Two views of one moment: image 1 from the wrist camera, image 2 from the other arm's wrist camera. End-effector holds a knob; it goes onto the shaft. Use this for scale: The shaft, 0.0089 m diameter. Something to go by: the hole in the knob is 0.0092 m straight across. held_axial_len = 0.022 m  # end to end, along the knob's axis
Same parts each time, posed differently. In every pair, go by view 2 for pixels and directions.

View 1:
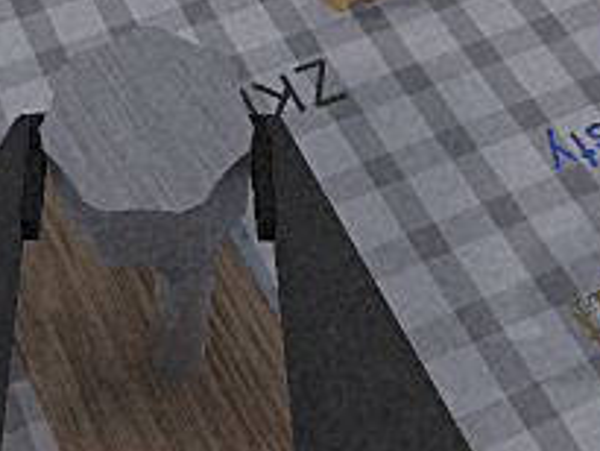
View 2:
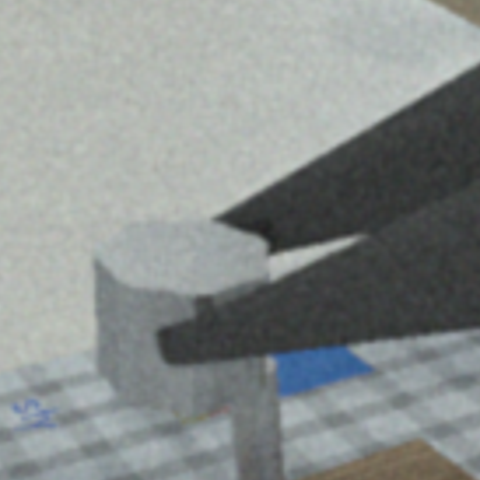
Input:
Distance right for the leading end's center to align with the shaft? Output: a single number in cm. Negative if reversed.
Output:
+1.18

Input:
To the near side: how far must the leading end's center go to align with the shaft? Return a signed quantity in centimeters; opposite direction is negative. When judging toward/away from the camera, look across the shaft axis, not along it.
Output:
-0.43

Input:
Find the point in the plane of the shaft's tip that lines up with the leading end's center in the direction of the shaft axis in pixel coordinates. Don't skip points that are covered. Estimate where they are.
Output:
(185, 382)

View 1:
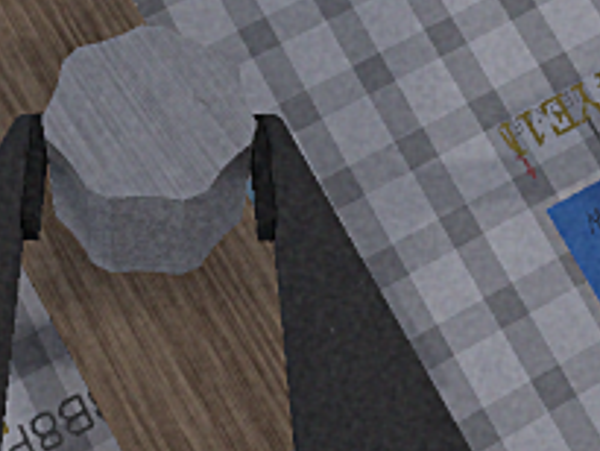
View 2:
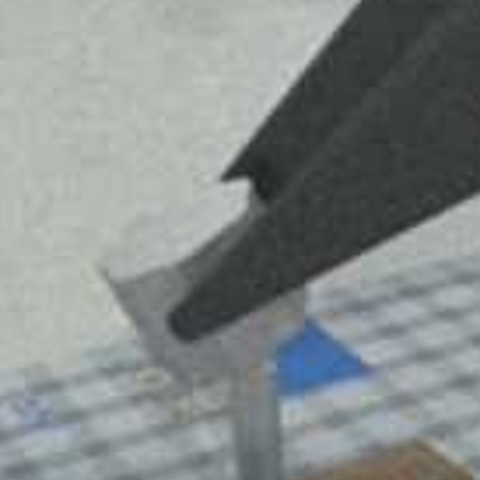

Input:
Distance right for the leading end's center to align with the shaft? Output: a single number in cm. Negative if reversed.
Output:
+0.19

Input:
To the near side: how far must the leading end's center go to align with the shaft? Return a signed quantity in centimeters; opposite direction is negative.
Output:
-0.18

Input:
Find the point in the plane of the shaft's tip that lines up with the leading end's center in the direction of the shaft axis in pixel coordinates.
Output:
(241, 370)

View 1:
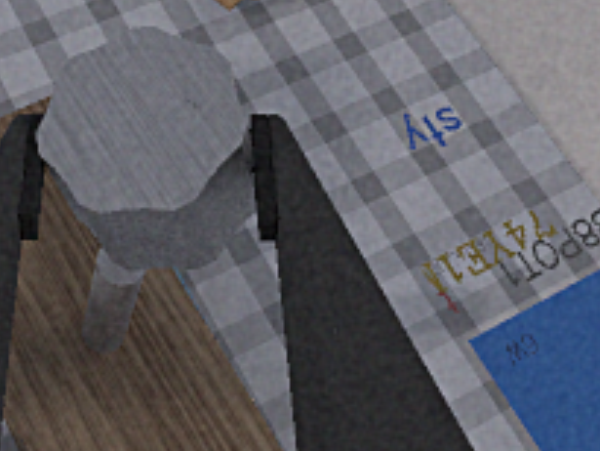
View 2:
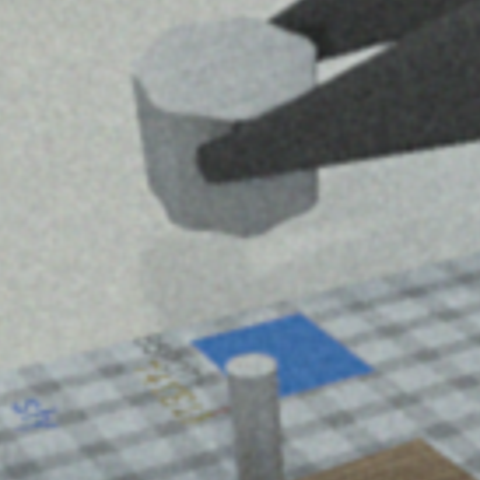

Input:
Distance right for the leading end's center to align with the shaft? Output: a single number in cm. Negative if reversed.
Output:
-0.02

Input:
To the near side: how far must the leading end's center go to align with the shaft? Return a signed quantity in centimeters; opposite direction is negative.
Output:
+0.38

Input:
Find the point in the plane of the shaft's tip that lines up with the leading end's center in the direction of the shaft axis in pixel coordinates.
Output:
(251, 356)

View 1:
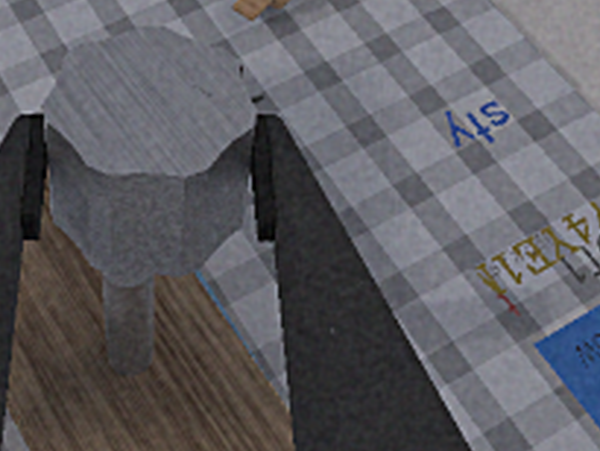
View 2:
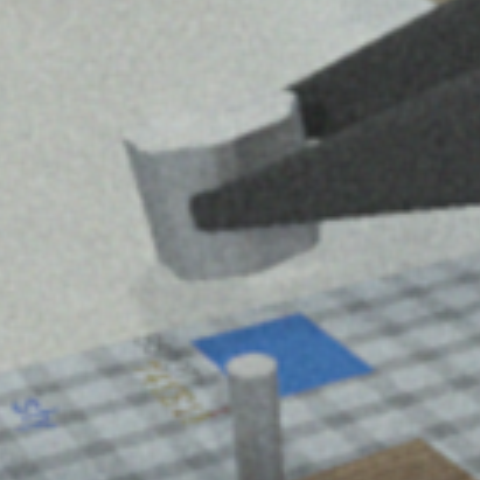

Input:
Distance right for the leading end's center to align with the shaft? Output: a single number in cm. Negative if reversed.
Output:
-0.04

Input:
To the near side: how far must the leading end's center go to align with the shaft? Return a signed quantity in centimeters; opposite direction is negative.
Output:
+0.34

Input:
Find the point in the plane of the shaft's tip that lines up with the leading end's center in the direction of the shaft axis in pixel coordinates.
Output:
(253, 357)
